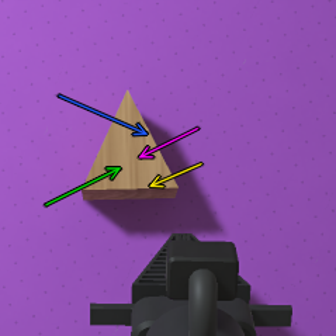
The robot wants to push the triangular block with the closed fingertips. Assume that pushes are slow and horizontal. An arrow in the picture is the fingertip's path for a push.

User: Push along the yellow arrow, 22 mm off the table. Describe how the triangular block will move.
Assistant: It slides, and turns clockwise by about 40° (seen from above).
